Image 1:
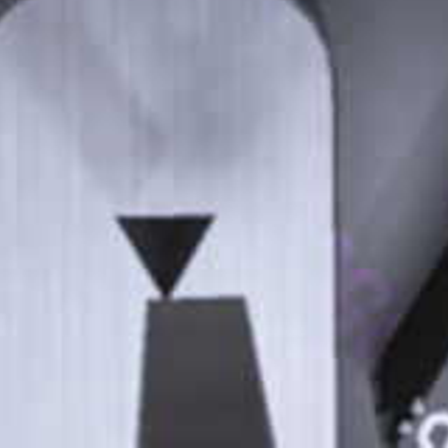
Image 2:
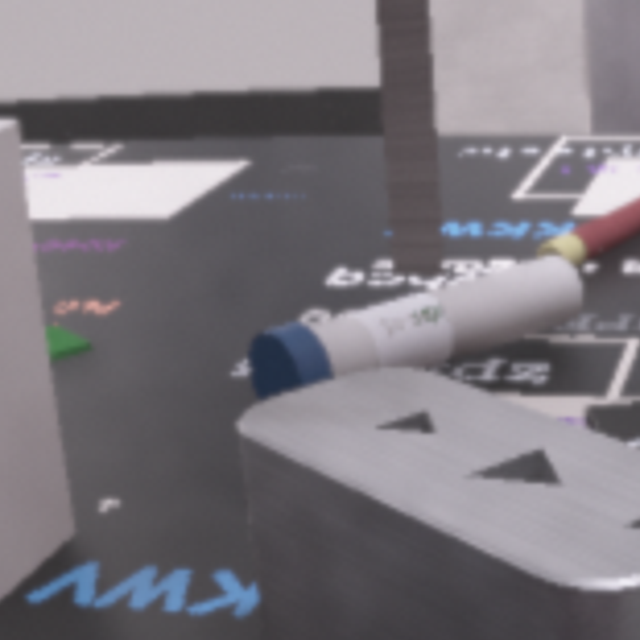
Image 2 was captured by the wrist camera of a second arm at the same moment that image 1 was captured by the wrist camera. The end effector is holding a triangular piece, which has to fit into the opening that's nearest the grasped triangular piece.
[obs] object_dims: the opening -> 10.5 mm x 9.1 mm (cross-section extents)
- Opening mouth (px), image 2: (412, 423)
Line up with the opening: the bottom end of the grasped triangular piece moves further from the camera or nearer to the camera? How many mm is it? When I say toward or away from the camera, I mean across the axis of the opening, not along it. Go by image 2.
Nearer, 2 mm
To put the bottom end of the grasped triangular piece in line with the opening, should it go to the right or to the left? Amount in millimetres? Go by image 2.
Left, 3 mm
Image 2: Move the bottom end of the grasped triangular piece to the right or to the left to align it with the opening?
Left
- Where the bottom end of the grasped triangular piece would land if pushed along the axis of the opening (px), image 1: (206, 246)
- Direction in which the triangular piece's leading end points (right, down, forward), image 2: [0.05, 0.96, 0.29]
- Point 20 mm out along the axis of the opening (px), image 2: (403, 298)
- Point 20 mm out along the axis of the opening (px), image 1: (150, 313)
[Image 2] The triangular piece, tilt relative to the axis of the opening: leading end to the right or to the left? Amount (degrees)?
0°
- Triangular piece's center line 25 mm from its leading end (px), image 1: (202, 422)
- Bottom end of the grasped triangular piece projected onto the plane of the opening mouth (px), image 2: (434, 417)
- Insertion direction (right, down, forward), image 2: [0.04, 0.92, 0.38]
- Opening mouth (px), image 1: (165, 245)
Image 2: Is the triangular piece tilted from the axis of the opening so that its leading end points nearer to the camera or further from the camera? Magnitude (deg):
Nearer, 6°
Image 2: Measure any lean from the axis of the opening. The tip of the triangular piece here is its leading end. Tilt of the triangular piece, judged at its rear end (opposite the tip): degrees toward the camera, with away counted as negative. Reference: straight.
-6°
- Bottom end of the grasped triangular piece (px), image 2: (425, 274)
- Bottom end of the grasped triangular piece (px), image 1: (196, 325)
